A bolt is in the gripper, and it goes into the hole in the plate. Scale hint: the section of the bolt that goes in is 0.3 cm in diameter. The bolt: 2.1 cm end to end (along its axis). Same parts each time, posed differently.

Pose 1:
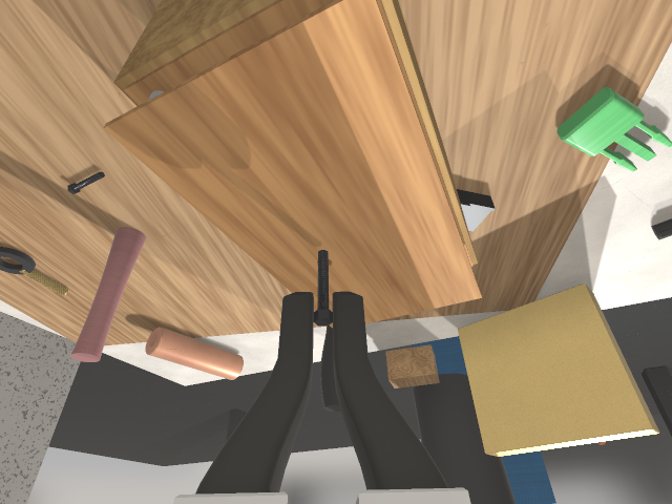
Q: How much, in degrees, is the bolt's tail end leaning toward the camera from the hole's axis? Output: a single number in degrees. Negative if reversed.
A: 0

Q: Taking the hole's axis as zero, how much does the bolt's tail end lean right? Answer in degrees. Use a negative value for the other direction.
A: 0

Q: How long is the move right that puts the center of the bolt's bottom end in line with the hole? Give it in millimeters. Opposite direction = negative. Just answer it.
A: 0.3
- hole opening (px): (324, 263)
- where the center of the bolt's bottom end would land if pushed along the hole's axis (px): (323, 248)
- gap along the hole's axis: 1.3 mm

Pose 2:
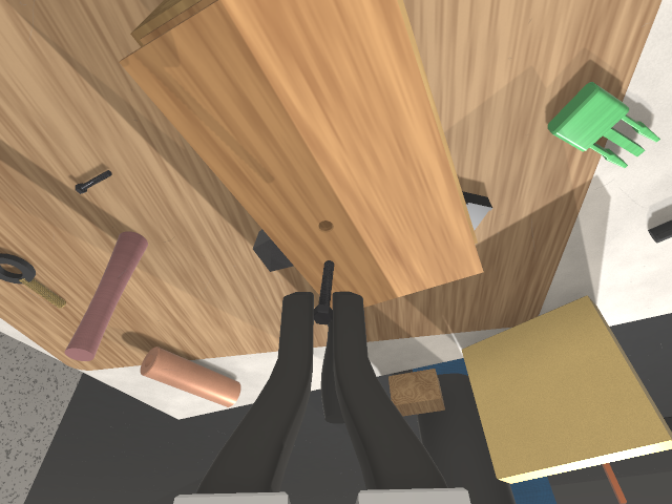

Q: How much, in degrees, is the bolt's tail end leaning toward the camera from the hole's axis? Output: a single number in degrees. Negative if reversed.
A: 10

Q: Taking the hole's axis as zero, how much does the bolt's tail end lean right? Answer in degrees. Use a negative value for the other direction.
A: -5

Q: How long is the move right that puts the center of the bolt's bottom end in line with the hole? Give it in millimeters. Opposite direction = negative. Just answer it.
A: -1.0
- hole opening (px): (325, 226)
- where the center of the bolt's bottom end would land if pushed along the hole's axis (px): (328, 236)
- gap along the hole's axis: 11.3 mm

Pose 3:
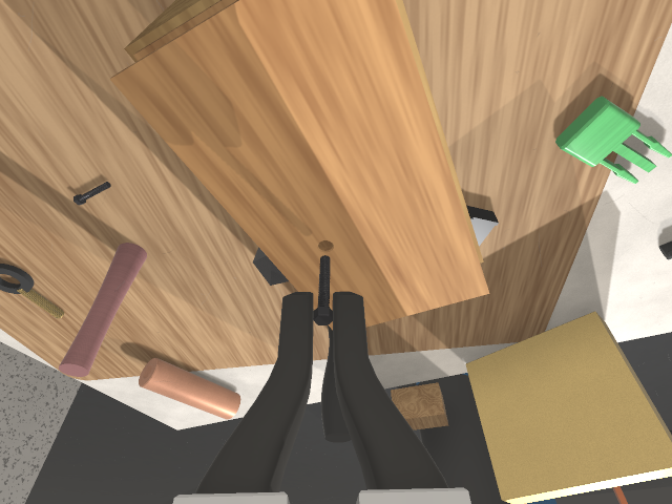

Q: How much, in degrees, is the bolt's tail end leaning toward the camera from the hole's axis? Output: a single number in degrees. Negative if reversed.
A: 2

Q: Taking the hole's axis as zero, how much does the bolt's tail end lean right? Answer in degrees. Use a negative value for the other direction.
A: -1
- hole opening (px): (325, 246)
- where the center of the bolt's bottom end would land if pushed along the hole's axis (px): (325, 249)
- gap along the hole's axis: 3.6 mm

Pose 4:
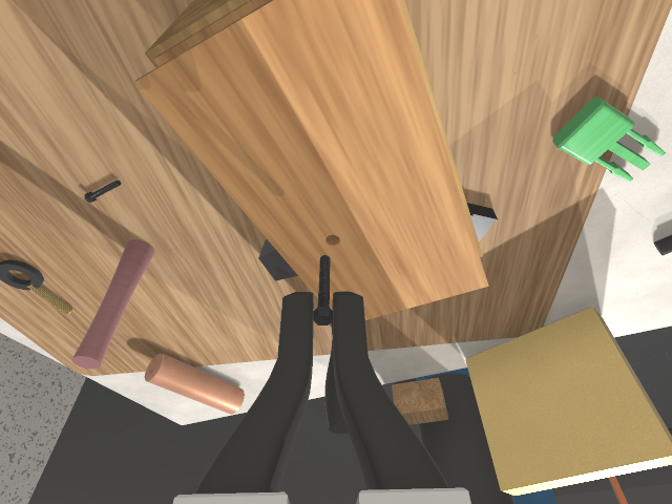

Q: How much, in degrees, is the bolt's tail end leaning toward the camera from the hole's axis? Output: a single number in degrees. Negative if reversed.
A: 2

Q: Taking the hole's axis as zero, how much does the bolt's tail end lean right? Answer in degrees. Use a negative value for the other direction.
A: -1

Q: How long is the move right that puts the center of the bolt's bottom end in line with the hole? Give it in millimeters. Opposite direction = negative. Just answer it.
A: 2.2
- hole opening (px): (332, 240)
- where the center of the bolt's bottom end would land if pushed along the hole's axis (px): (325, 237)
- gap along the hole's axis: 8.8 mm

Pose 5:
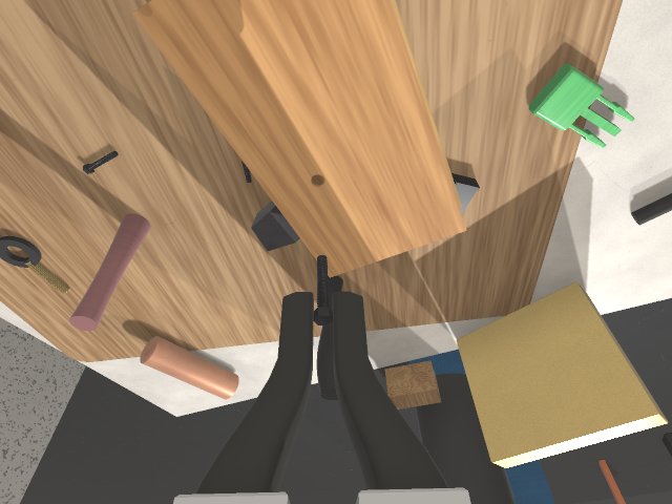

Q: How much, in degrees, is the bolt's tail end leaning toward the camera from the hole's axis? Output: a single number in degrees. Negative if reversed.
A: -1

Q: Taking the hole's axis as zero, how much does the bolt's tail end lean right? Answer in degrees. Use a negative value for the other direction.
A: 1

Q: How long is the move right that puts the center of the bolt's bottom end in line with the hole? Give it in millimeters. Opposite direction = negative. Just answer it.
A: -1.6
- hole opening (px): (317, 180)
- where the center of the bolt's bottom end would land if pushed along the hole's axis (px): (322, 198)
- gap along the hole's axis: 28.4 mm

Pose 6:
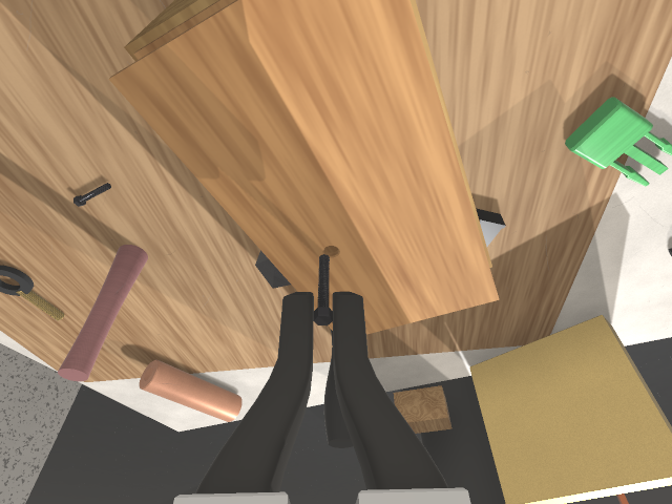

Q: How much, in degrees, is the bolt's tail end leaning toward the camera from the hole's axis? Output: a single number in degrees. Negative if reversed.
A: 0

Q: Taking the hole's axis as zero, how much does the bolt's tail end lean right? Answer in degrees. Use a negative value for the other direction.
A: 0

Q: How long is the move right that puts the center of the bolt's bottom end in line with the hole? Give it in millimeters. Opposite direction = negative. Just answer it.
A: 1.9
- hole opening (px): (331, 251)
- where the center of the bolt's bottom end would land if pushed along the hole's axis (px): (324, 257)
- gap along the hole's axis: 0.1 mm

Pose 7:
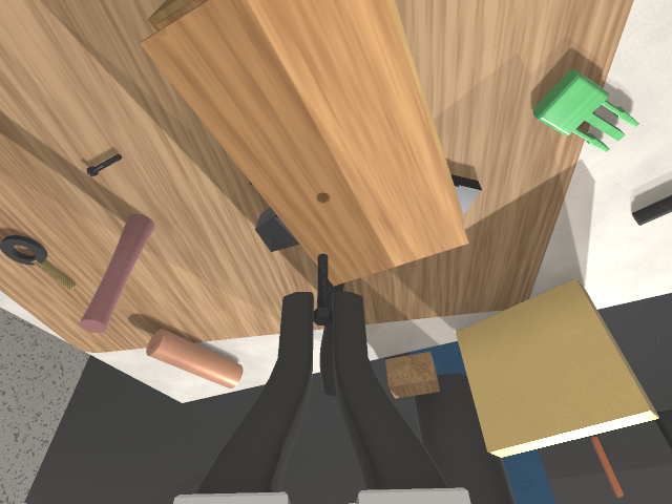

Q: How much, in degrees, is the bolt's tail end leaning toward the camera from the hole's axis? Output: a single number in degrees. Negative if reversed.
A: 0

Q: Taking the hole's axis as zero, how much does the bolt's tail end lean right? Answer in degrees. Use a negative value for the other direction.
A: 0

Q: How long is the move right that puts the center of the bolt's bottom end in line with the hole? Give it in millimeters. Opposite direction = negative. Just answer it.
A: 0.0
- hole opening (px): (322, 198)
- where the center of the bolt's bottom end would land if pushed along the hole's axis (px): (322, 198)
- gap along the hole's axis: 25.9 mm
